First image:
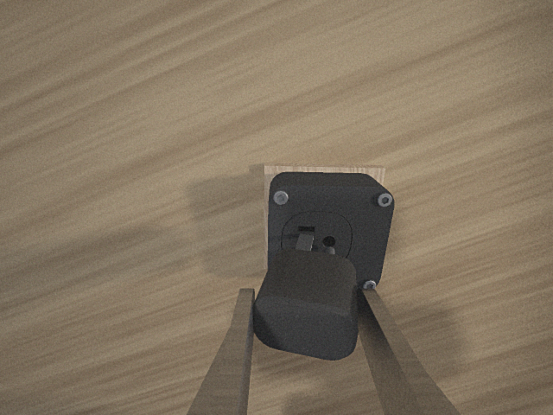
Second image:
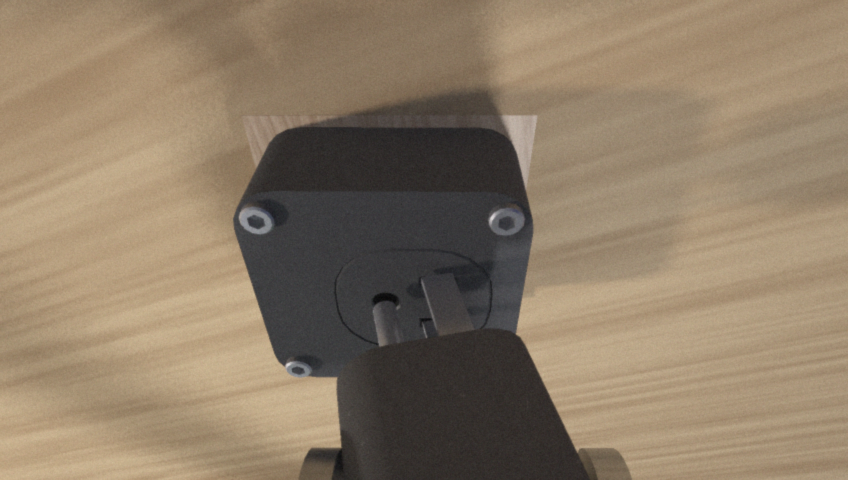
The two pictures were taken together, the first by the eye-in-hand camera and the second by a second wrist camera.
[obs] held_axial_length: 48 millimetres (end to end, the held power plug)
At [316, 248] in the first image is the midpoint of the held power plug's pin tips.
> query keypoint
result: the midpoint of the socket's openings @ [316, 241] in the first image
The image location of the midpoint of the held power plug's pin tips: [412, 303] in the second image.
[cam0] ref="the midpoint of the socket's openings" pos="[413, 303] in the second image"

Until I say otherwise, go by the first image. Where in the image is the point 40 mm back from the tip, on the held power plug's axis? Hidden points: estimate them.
[305, 312]

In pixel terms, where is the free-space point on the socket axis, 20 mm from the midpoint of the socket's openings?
[323, 265]

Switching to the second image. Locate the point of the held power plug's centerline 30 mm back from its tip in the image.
[447, 431]

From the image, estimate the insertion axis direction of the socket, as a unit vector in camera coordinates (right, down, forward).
[0.02, -0.65, 0.76]

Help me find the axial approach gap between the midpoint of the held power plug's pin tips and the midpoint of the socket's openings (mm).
2.3 mm

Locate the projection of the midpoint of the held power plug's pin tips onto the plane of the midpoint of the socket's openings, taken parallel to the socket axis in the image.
[412, 295]

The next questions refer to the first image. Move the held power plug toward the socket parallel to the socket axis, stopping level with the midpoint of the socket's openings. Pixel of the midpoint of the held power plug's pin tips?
[316, 246]

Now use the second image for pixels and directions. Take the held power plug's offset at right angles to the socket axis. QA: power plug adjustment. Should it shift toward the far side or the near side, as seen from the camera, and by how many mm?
Far side, 2.4 mm

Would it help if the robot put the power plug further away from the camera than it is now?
Yes

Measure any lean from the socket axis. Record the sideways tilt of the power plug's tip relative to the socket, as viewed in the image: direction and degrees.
Left, 13°

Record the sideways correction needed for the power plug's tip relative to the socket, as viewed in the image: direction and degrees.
Right, 13°

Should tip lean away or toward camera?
toward

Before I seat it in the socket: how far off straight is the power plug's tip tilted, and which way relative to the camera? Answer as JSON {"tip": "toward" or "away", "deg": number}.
{"tip": "away", "deg": 4}

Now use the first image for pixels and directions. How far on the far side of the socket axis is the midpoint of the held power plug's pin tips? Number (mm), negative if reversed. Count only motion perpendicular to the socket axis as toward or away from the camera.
2.3

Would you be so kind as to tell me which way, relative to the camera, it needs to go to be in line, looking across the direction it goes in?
Toward the camera
